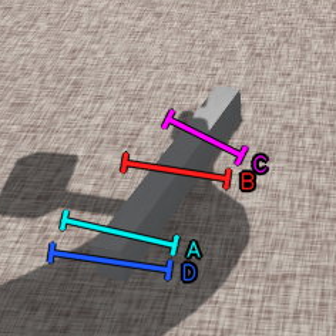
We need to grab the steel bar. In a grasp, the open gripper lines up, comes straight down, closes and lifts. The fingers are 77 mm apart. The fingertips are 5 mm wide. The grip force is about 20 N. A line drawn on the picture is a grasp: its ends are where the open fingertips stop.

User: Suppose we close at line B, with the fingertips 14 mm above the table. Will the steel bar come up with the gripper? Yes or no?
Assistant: Yes
